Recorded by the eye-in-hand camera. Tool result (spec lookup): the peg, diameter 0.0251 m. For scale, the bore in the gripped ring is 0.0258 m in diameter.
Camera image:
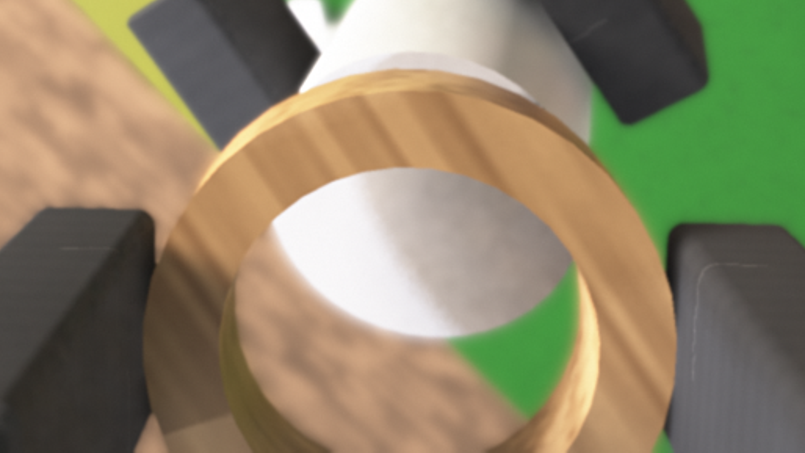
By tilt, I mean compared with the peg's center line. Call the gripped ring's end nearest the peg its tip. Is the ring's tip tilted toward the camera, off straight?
No.
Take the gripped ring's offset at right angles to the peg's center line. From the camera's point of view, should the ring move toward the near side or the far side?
Toward the near side.
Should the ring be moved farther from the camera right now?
No
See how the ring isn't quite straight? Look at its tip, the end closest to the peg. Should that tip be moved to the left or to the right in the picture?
Right
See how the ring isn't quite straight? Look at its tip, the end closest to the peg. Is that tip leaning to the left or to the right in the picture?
Left
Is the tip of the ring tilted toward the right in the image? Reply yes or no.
no
